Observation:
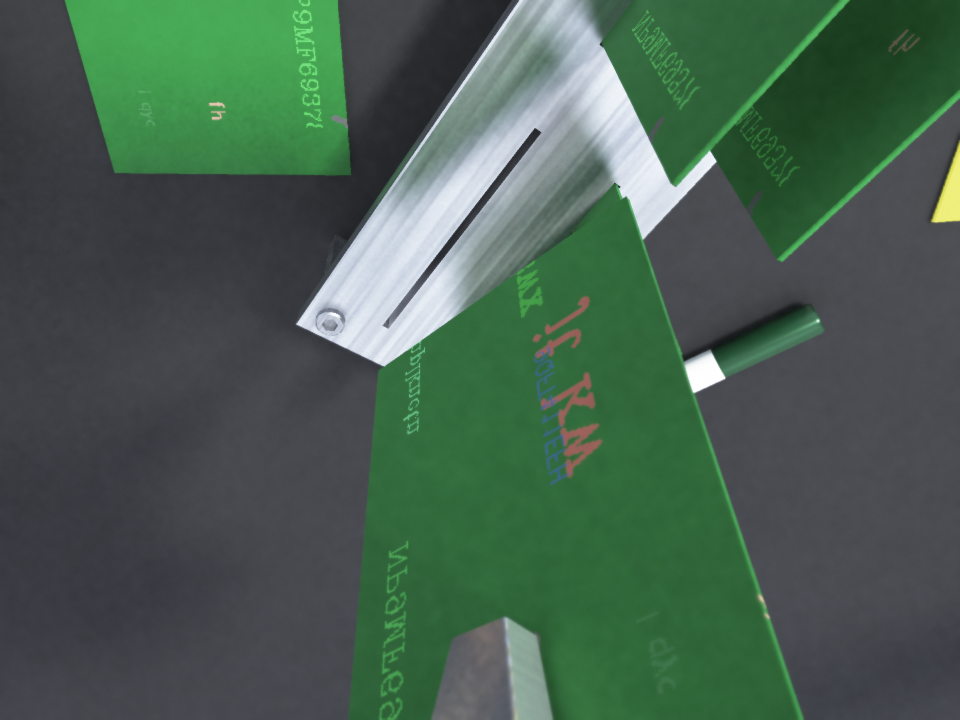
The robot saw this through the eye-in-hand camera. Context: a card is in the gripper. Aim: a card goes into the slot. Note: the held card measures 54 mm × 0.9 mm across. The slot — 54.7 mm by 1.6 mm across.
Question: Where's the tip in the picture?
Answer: [493, 291]
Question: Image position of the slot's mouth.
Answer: [455, 237]
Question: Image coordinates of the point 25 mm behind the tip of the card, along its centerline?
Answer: [501, 396]
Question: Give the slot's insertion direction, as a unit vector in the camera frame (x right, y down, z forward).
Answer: [-0.06, -0.65, 0.76]
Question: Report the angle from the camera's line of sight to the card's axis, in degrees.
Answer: 37
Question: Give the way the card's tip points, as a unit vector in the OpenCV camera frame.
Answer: [-0.04, -0.68, 0.73]
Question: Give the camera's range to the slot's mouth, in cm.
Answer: 16.2 cm
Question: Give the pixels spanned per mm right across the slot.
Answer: 5.0
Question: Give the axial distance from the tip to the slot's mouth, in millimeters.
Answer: 29.3
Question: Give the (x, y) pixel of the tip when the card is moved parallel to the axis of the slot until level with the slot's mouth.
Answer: [484, 205]
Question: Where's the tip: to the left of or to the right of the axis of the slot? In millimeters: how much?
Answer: 6.3 mm right
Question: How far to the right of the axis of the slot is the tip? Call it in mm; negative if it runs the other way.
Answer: 6.3
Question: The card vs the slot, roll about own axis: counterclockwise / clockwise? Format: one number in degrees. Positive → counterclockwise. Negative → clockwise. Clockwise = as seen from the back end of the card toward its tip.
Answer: -14
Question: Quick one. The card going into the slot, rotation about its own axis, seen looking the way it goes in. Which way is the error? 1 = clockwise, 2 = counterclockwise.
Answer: 1
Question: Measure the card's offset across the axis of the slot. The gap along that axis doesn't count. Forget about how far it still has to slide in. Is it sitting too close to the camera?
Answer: Yes
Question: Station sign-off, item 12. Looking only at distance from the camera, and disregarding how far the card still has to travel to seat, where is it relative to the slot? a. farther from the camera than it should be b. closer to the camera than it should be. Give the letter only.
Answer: b
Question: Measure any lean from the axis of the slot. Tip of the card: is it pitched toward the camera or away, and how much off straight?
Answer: Toward, 2°
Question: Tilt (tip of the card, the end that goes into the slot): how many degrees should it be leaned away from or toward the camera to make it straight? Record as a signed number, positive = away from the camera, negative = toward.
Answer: 2°
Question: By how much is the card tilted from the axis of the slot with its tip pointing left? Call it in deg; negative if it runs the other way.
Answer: -1
